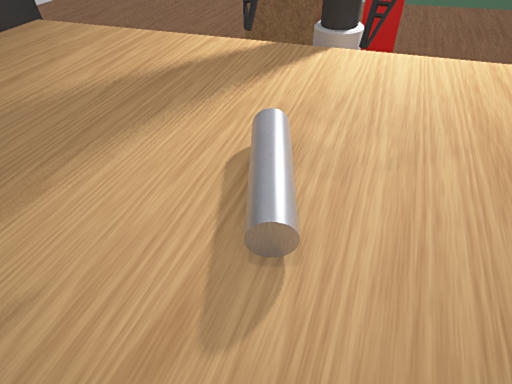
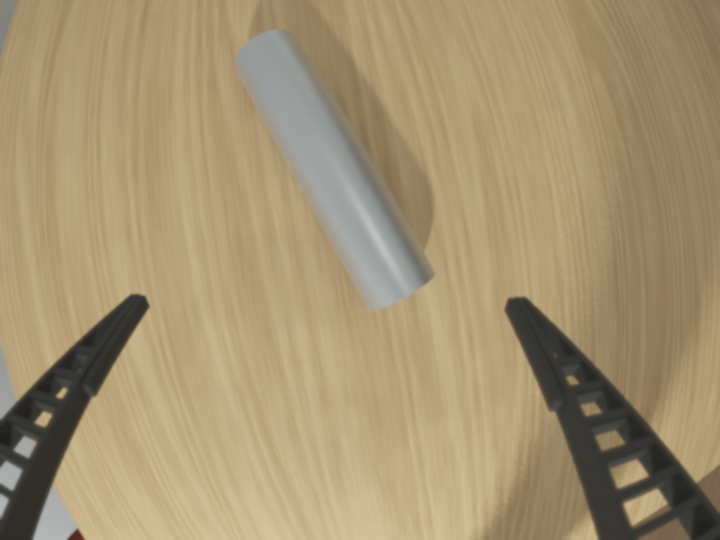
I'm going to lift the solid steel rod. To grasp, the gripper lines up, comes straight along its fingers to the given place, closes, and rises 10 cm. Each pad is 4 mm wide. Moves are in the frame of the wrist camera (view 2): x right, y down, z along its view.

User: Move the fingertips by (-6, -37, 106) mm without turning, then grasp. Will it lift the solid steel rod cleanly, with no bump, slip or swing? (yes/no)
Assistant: no

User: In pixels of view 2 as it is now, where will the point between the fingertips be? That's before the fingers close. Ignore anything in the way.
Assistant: (329, 219)

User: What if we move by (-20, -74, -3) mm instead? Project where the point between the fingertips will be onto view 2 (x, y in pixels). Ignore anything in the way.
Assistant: (253, 42)

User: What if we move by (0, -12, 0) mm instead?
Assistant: (318, 257)

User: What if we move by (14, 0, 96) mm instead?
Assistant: (366, 286)

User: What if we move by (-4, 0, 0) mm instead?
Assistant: (300, 304)
